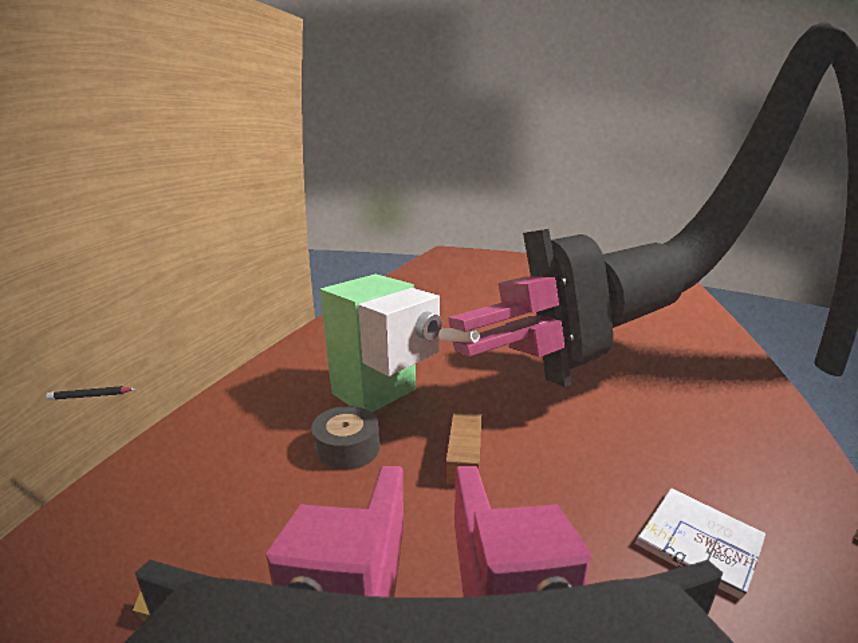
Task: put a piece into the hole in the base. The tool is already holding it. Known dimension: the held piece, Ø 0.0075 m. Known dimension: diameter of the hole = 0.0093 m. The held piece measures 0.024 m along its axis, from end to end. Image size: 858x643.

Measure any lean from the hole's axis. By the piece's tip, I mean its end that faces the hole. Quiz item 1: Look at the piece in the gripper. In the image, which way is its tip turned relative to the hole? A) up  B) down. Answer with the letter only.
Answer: B
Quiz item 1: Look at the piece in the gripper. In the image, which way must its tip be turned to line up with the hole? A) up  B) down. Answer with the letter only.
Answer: A
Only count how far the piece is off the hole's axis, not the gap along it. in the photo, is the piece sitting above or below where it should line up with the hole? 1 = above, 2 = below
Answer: 2
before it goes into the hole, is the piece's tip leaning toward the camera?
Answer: no
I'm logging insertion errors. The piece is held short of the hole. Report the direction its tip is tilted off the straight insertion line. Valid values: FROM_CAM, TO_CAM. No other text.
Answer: FROM_CAM
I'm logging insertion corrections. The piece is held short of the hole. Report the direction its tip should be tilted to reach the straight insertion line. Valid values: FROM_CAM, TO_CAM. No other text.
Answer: TO_CAM
